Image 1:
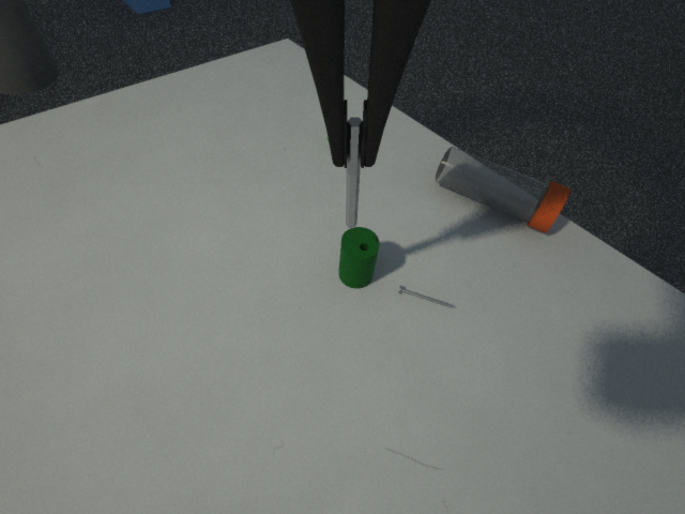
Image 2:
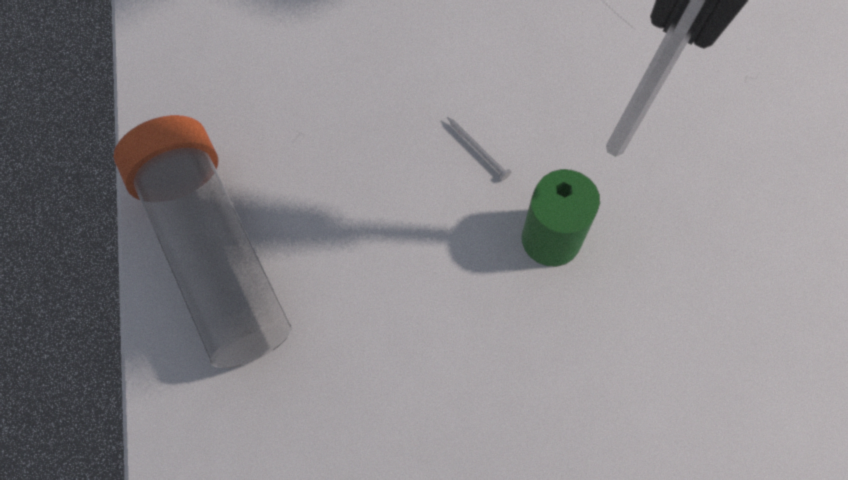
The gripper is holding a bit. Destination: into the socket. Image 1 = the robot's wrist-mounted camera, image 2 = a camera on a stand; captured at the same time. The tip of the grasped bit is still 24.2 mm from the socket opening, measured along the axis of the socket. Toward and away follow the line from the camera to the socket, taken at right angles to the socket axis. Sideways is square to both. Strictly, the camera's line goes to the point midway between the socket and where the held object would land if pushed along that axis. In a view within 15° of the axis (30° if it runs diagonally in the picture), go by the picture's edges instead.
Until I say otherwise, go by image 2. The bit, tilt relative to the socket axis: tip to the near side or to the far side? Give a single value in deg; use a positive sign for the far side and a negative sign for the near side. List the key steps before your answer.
Tip at [614, 150]
50 mm back along its center line: [685, 22]
If it were straight, that would be at [661, 41]
The difference has a component of 27.5 px to the far side
At about 3.37 px/mm, that's 27.5 / 3.37 = 8.2 mm
Its upper end leans asin(8.2 / 50) = 9° that way, so its tip points to the near side
Answer: -9
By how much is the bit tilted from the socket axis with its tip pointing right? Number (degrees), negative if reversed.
-4
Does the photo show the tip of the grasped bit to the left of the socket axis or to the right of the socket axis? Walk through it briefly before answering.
Tip at [614, 150], socket at [564, 189]
Gap along the axis ≈ 24.2 mm
Pushed straight in, it lands at [597, 187]
Its miss has a component of 30.4 px right
Scale that way ≈ 3.13 px/mm
Offset = 30.4 / 3.13 = 9.7 mm
Answer: right
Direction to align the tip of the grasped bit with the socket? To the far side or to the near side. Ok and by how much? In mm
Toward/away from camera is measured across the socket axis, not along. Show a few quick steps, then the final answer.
Image 2: tip at [614, 150], socket at [564, 189]
Image 1: tip at [351, 224], socket at [364, 246]
Let g be the gap along the axis, d the offset away from image 2's camera, and s the offset to the right in image 2
s ≈ 9.7 mm
In image 2 it looks 15.6 mm out along the axis: 0.48 g + 0.88 d - 0.04 s = 15.6
In image 1 it looks 10.0 mm out along the axis: 0.64 g - 0.74 d - 0.2 s = 10.0
Solving: g = 24.3 mm, d = 4.9 mm
Answer: 4.9 mm to the near side
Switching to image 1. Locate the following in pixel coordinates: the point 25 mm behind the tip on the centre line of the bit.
[352, 193]
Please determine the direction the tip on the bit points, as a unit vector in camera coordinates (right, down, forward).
[0.00, 0.47, 0.88]
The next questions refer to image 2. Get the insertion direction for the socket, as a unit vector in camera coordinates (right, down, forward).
[0.01, 0.40, 0.92]
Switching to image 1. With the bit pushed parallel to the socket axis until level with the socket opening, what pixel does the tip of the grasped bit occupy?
[348, 254]
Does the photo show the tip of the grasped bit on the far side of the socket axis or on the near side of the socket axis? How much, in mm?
7.0 mm to the near side
